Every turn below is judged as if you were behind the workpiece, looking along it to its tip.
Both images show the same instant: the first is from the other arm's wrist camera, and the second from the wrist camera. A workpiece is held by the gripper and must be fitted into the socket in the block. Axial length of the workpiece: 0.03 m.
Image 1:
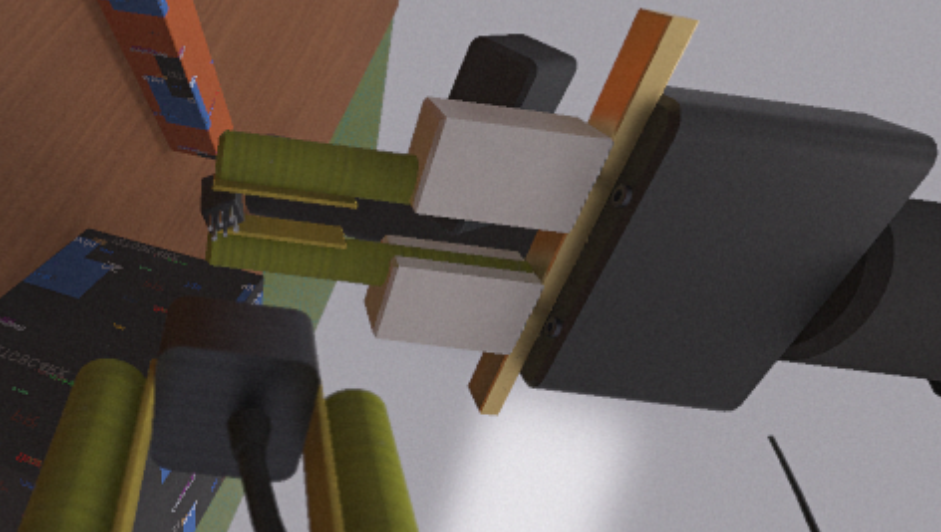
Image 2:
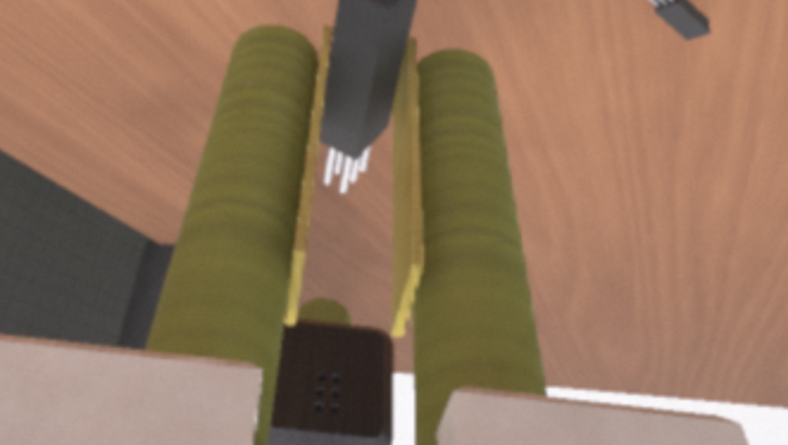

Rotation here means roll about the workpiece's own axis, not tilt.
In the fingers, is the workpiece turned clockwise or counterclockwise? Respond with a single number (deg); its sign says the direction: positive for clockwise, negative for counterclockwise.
29
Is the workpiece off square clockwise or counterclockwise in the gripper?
clockwise
